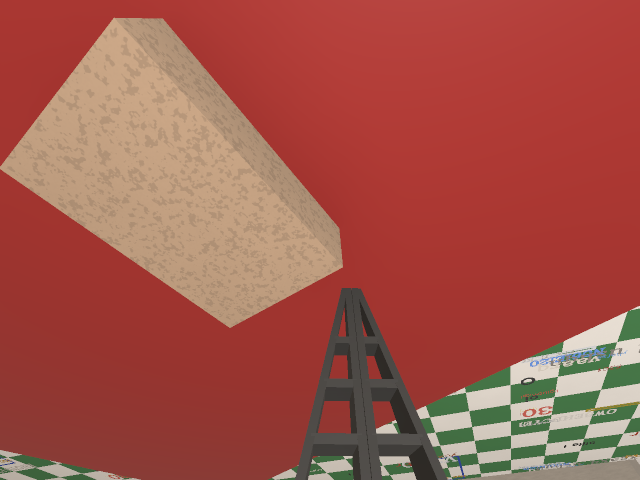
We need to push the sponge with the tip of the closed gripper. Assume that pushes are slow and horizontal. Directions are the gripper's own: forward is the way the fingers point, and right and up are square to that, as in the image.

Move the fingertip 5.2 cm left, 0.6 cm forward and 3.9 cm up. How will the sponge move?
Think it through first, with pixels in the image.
The push goes from [350, 291] to [230, 221].
In the image, it goes mostly left.
The center of mass is at [203, 204].
The push's line passes through the center of mass.
Pushing left, through the center of mass, slides it with almost no turn.
Answer: It slides along with almost no turn.
